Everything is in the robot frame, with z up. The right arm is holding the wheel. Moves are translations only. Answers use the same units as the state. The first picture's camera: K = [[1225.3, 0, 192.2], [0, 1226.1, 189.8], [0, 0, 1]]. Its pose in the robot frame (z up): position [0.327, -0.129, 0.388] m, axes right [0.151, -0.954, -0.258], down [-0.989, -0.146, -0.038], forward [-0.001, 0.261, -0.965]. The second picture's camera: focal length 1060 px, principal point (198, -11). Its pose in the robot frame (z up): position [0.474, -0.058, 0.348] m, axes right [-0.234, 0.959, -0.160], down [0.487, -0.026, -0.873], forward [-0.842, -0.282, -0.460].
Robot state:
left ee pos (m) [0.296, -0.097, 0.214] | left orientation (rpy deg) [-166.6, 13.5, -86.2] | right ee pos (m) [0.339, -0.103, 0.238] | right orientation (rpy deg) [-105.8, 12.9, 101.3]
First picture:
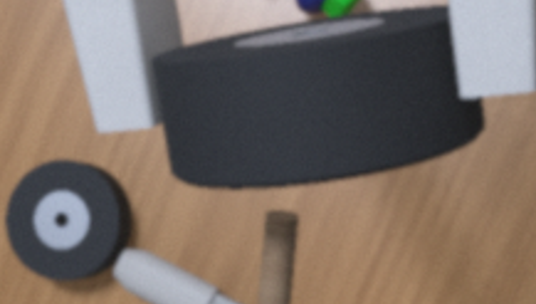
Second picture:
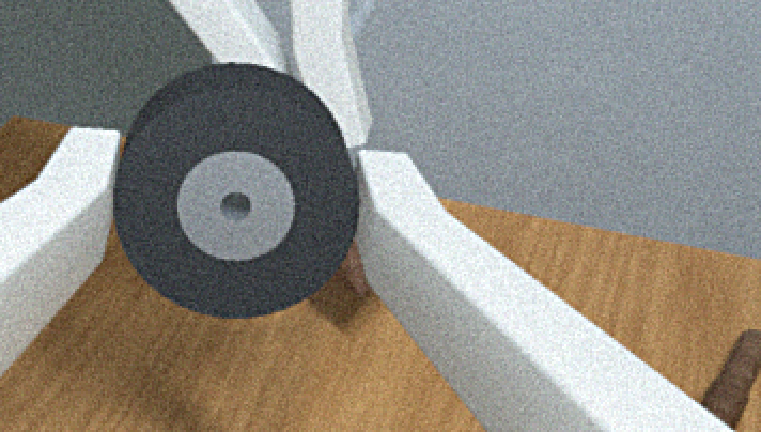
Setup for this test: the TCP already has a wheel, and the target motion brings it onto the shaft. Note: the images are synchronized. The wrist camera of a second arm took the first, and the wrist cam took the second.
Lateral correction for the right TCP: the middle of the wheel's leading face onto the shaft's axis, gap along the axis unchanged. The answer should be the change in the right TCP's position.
[0.000, 0.005, -0.001]

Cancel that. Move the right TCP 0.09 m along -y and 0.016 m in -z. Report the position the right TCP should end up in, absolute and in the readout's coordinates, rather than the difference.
[0.339, -0.193, 0.222]
